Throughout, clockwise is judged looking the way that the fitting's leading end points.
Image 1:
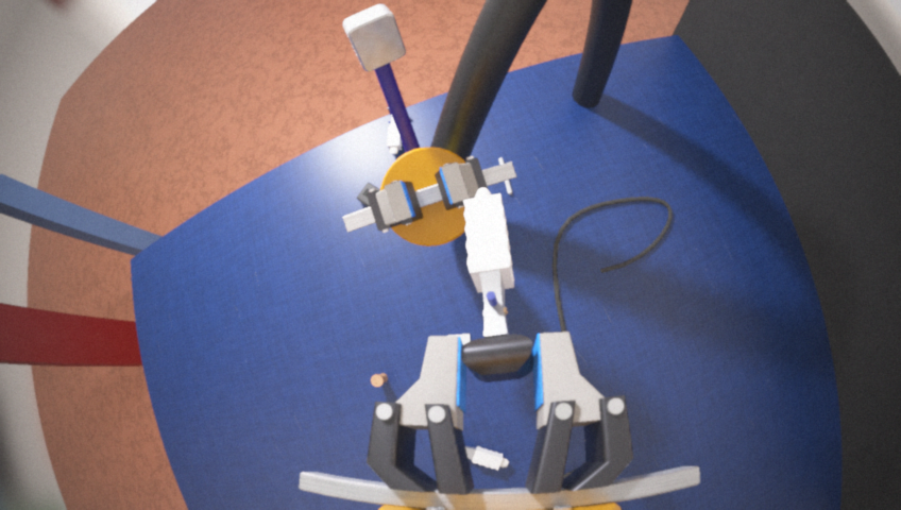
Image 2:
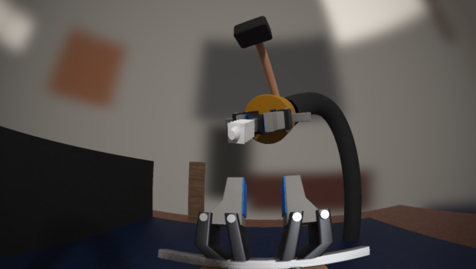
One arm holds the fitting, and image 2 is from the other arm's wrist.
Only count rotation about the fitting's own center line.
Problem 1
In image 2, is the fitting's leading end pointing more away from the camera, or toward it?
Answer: Toward
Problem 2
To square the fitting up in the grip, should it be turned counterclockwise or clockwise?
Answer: Clockwise
